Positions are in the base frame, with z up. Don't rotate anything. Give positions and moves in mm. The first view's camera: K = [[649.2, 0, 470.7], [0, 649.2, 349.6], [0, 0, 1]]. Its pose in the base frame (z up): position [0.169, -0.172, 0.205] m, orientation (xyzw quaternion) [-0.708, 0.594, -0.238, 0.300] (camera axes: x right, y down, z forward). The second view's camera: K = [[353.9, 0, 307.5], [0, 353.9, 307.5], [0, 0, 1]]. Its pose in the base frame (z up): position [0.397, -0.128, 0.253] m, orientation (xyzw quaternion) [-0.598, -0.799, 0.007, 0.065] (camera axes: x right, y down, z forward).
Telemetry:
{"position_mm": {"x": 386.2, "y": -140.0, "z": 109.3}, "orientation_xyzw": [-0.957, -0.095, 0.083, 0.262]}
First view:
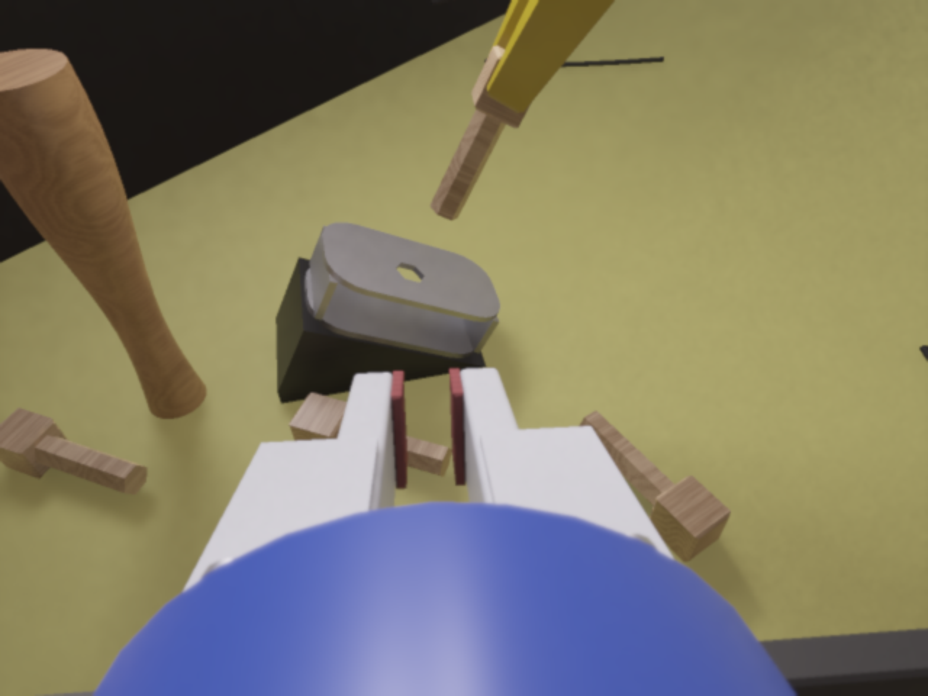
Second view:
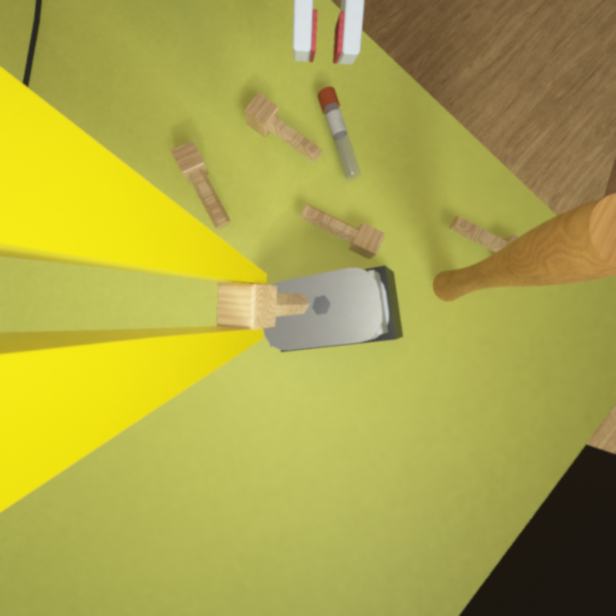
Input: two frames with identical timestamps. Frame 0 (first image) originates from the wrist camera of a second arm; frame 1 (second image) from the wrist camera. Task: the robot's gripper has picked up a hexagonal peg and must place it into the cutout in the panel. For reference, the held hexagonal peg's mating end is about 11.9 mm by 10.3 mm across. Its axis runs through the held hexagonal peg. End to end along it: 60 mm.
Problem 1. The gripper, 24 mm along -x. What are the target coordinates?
{"x": 362.2, "y": -140.0, "z": 109.3}

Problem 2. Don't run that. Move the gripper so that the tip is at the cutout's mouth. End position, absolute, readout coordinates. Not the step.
{"x": 380.2, "y": -126.1, "z": 83.3}
